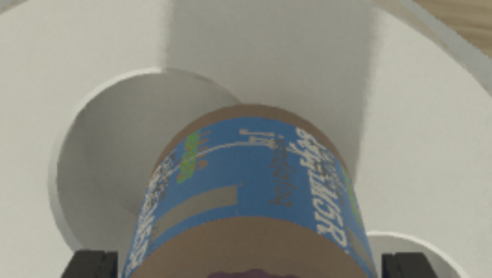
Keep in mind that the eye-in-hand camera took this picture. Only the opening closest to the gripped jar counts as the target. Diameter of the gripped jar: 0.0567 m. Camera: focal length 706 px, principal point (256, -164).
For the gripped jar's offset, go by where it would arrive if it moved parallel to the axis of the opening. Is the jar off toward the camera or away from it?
away
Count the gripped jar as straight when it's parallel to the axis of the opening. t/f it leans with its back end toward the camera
false
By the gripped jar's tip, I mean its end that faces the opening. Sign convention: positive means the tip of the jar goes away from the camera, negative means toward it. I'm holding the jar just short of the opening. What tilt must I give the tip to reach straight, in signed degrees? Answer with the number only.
2
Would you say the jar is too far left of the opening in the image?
No
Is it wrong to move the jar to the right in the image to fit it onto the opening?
Yes
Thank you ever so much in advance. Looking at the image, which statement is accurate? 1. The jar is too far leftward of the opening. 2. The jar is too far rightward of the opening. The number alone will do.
2
